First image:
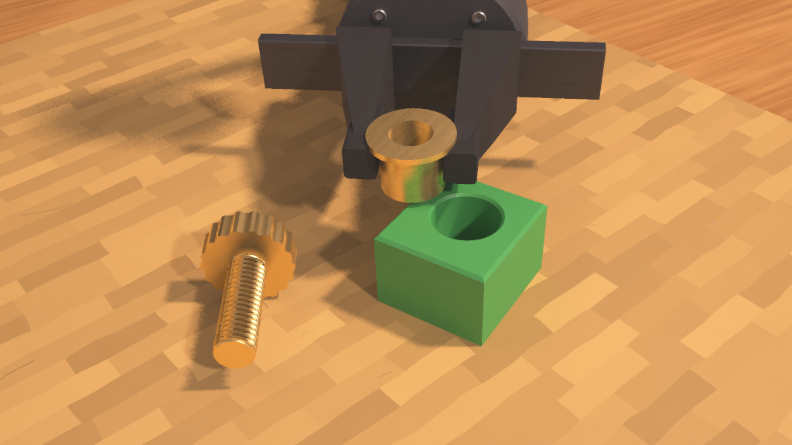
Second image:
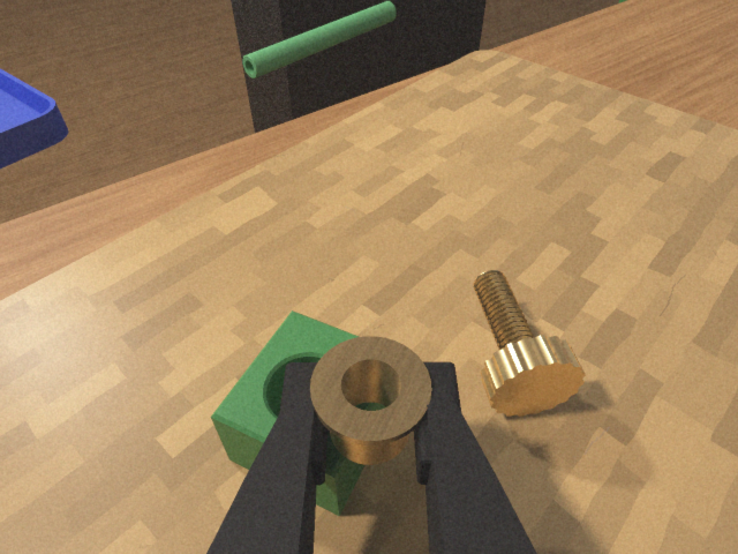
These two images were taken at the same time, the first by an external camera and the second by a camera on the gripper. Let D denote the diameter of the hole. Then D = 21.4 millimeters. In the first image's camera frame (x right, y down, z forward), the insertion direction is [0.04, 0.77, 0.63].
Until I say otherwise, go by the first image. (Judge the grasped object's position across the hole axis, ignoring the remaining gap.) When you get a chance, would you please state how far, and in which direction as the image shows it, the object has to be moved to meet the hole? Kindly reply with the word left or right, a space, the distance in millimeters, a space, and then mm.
right 16.2 mm

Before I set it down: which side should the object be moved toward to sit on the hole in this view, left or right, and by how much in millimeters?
Right, 16.2 millimeters

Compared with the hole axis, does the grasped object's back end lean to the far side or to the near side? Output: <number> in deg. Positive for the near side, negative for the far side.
0.8

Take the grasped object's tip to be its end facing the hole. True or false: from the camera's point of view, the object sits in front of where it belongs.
False

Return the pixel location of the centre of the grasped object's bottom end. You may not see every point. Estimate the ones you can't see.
(413, 182)

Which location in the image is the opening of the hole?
(466, 215)

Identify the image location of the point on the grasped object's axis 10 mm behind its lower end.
(412, 156)

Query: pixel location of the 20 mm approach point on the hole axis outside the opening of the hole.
(467, 161)

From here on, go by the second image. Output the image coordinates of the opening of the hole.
(305, 387)

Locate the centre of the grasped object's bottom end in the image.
(369, 425)

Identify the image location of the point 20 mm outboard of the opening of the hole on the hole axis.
(298, 342)

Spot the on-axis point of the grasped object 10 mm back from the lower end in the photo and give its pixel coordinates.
(370, 404)

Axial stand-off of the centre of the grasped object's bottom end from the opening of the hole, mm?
2.1 mm

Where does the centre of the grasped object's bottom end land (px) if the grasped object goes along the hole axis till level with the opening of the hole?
(369, 429)

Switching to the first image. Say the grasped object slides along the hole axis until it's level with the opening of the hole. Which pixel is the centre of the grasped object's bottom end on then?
(413, 188)

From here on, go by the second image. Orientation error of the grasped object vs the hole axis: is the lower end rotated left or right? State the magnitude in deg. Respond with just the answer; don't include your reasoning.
1.0° left
